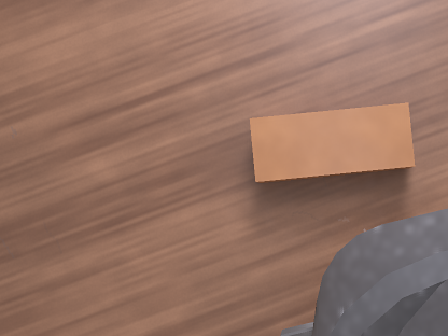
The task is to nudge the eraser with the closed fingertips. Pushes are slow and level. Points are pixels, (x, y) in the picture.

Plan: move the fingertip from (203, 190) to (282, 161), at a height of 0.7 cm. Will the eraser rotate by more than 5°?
No
